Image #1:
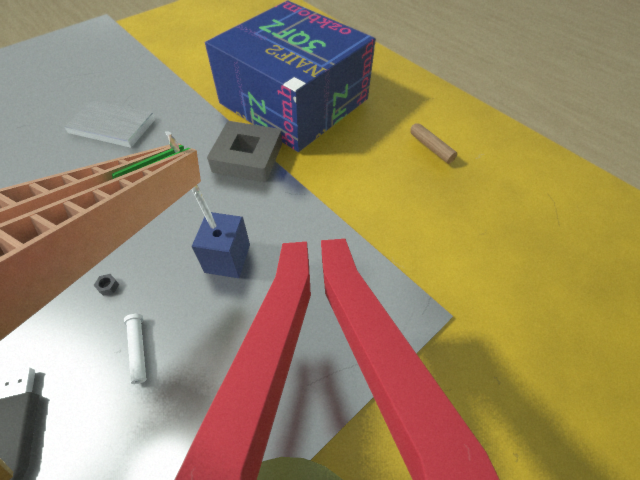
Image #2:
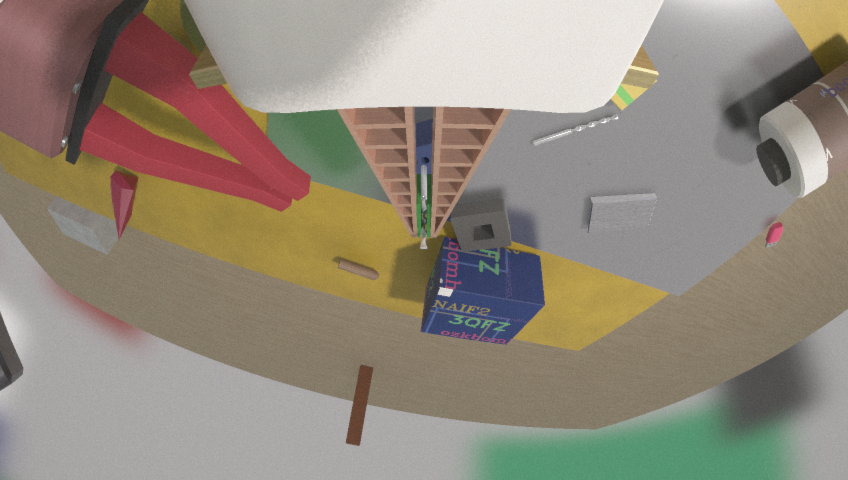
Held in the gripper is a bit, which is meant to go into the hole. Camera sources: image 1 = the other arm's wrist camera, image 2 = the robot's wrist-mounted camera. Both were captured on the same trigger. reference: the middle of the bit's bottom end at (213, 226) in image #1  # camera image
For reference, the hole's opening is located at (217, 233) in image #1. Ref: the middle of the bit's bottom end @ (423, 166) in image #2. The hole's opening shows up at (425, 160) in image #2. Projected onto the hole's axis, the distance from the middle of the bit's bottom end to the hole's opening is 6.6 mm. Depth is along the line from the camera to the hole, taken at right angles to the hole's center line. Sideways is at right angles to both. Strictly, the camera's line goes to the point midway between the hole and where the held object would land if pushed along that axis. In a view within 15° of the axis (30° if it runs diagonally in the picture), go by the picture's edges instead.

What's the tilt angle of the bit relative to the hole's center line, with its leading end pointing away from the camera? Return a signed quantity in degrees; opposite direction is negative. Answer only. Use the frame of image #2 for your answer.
1
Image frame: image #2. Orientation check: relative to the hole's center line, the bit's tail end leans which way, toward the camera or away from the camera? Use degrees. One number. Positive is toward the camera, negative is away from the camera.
1
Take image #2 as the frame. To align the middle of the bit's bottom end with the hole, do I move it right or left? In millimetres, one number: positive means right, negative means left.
0.1
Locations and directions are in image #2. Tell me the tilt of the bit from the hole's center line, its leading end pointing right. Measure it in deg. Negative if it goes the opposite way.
-6
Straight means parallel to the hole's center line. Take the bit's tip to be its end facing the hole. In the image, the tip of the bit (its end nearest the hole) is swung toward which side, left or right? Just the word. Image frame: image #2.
left
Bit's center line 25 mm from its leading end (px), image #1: (196, 190)
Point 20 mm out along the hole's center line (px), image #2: (420, 184)
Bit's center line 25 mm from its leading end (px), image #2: (423, 198)
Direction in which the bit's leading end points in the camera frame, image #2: [0.00, -0.77, 0.64]
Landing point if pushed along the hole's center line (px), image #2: (425, 159)
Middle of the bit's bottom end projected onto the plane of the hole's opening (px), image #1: (216, 234)
